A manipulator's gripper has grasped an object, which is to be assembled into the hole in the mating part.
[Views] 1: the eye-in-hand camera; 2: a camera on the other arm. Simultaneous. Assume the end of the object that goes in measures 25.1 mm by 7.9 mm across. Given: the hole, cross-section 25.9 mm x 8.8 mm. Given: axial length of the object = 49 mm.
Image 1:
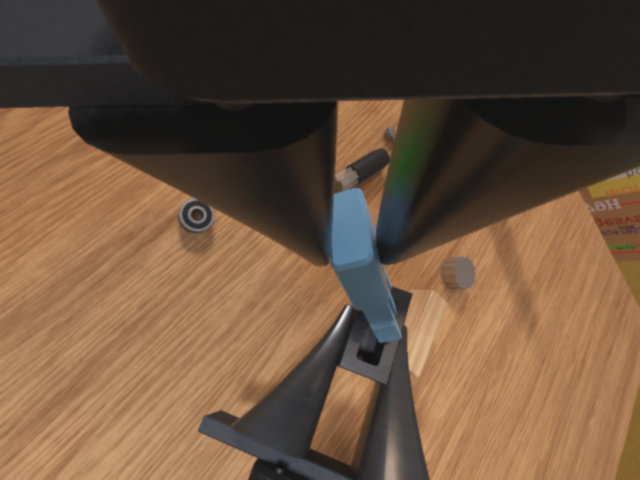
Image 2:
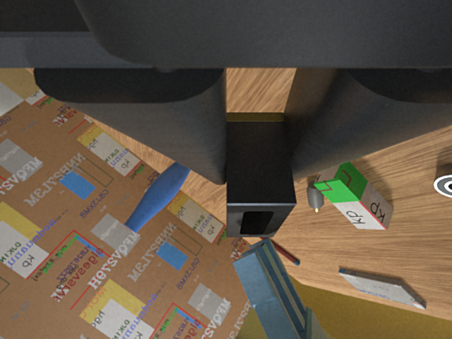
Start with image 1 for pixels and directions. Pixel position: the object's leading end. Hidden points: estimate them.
[385, 312]
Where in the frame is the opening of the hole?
[377, 328]
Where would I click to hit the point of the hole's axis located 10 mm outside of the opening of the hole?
[381, 326]
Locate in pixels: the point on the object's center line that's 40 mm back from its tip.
[355, 243]
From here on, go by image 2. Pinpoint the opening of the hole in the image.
[254, 224]
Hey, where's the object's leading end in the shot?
[252, 248]
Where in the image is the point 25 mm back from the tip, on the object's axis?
[290, 323]
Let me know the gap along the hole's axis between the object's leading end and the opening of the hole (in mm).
6 mm
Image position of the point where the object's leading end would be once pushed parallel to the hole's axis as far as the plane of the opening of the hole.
[251, 229]
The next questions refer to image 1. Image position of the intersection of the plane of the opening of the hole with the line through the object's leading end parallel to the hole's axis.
[382, 314]
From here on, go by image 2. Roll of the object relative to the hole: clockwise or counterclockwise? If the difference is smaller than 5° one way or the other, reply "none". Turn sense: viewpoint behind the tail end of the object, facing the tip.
Counterclockwise
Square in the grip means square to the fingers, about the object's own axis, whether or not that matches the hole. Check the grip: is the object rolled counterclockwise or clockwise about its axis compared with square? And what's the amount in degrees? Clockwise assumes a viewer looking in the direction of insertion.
Counterclockwise, 0.5°
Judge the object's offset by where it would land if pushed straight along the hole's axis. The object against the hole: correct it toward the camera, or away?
toward the camera
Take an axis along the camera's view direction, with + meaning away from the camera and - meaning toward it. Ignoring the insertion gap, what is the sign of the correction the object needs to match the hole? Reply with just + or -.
-
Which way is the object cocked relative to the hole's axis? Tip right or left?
Left
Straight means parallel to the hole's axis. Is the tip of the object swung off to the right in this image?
No.
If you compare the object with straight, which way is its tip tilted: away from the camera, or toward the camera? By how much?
Toward the camera, 17.9 degrees
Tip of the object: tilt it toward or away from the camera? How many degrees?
Away, 17.9°
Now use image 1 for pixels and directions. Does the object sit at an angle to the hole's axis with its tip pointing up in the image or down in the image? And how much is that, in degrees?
Down, 21.8°
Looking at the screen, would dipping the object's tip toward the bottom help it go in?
No
